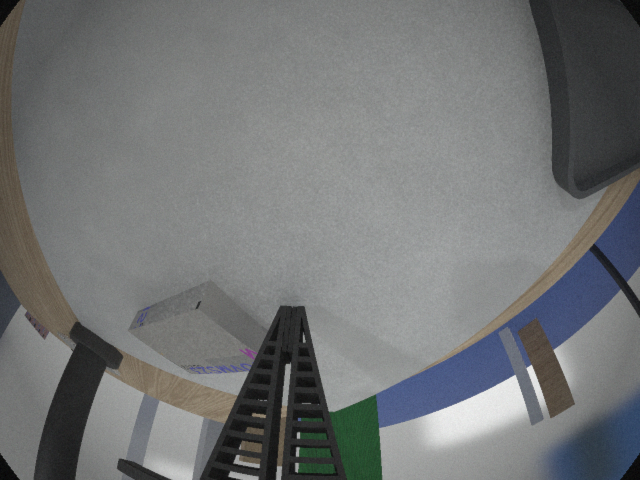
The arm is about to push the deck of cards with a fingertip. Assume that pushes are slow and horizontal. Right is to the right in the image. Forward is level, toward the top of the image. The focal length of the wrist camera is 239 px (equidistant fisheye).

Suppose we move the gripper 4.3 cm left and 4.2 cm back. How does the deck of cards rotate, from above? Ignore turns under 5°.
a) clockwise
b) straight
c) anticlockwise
a

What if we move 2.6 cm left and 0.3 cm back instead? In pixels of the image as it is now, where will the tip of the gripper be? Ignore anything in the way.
[245, 314]
